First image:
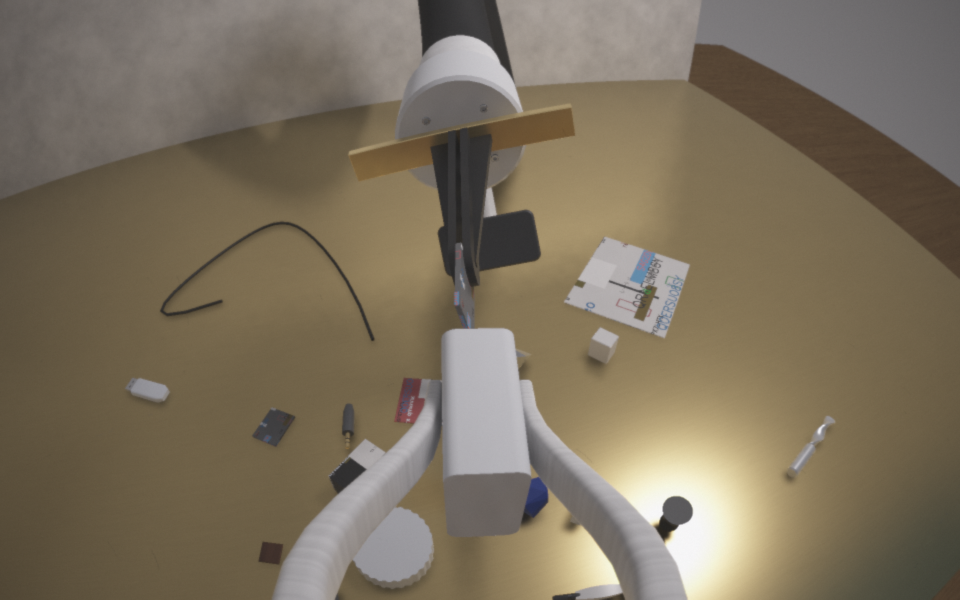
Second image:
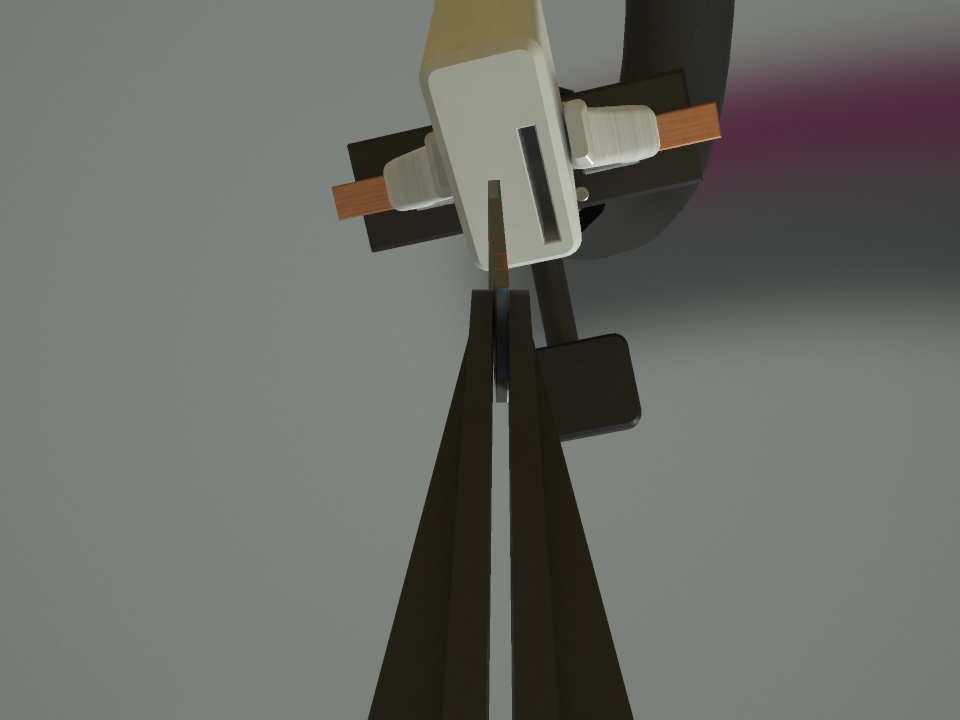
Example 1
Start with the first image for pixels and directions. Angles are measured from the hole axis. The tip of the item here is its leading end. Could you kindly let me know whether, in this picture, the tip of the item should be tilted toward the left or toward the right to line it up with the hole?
The tip should be tilted toward the right.
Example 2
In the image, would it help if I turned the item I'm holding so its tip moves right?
Yes
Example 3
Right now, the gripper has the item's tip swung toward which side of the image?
Left
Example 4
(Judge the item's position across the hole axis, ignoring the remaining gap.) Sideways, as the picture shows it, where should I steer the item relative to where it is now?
Further right
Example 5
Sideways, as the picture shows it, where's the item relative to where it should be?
Too far left
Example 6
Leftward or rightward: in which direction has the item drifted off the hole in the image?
Leftward
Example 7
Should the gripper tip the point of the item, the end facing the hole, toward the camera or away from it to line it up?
Toward the camera
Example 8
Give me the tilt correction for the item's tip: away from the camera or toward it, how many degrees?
Toward the camera, 5°
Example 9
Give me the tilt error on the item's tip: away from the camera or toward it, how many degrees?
Away from the camera, 5°
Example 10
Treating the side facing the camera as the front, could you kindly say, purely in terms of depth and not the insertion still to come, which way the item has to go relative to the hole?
Toward the back
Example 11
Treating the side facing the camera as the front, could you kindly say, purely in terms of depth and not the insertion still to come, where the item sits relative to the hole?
In front of it
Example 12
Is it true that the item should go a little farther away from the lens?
Yes
